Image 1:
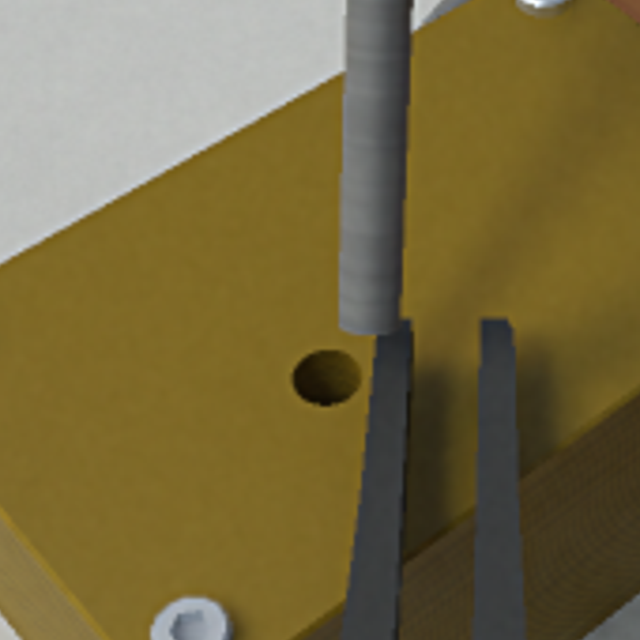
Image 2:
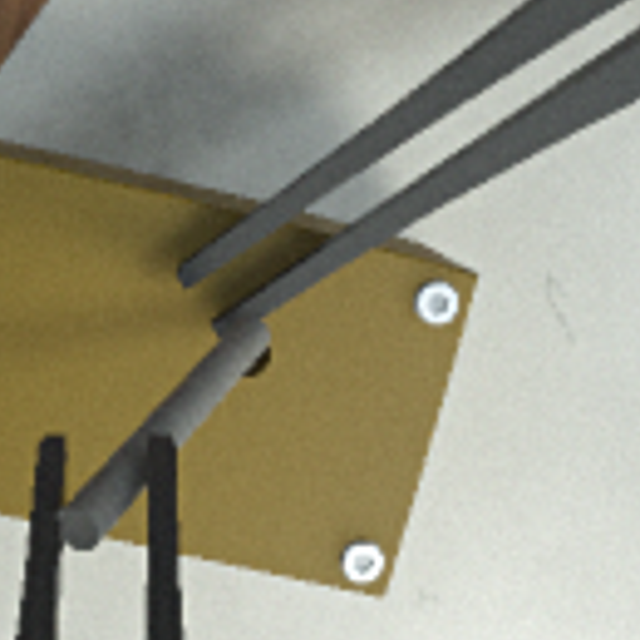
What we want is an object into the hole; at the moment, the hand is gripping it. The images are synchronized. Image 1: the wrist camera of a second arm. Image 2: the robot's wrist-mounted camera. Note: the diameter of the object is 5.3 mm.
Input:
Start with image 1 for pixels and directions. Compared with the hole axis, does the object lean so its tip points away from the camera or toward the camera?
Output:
Toward
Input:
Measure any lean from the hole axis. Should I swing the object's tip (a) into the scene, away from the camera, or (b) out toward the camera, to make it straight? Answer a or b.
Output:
a
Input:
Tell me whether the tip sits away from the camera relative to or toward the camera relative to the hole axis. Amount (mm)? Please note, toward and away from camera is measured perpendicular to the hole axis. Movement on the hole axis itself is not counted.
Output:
Toward, 3.0 mm
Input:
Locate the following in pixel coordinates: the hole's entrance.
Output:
(327, 377)
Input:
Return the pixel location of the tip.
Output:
(369, 324)
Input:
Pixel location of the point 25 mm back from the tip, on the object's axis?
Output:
(378, 29)
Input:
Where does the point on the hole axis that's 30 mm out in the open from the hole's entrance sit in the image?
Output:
(298, 140)
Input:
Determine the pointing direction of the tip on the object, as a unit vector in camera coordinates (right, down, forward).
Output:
[-0.07, 0.92, 0.39]
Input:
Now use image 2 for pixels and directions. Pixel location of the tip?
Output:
(251, 333)
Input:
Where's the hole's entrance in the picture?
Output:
(248, 355)
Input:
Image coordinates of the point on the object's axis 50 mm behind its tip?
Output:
(82, 523)
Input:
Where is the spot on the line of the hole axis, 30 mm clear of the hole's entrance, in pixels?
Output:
(271, 403)
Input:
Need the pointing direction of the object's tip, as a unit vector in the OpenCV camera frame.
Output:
[0.40, -0.48, 0.78]
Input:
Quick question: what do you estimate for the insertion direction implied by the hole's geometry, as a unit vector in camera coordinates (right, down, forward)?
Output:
[-0.04, -0.28, 0.96]
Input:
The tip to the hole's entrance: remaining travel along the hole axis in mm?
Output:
10.7 mm
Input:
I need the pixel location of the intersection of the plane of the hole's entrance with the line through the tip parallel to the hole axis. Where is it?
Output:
(244, 320)
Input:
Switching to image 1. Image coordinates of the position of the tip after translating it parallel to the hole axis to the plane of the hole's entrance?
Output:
(375, 398)
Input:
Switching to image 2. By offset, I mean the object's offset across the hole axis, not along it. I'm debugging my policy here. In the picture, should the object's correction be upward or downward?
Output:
Downward
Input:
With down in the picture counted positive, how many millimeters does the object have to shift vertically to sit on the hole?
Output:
5.1 mm
